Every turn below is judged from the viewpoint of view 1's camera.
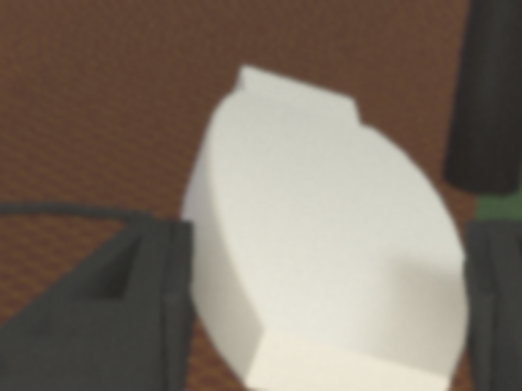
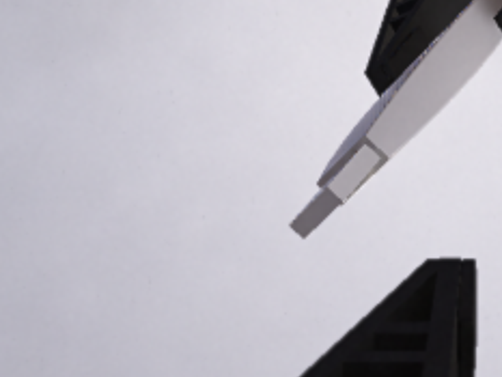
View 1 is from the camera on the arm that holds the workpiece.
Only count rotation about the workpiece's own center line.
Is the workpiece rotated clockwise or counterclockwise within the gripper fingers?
Clockwise
